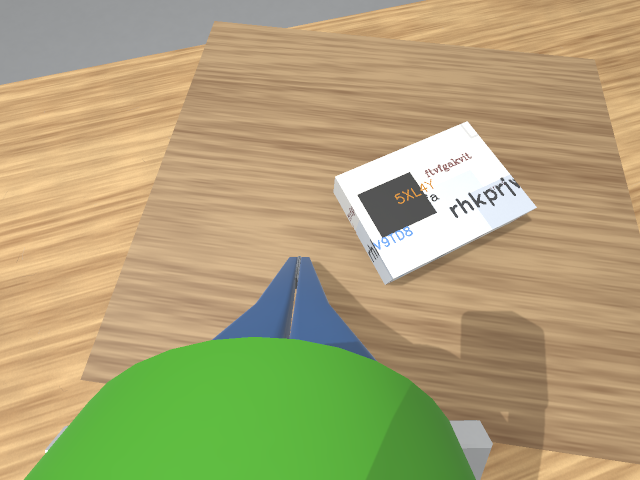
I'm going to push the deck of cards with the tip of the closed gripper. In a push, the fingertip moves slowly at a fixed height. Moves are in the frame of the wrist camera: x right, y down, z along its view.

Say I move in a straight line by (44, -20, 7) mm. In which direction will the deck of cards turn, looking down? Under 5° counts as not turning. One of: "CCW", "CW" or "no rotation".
no rotation

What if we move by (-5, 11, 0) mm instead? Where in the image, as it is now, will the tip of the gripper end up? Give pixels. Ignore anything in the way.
(291, 280)
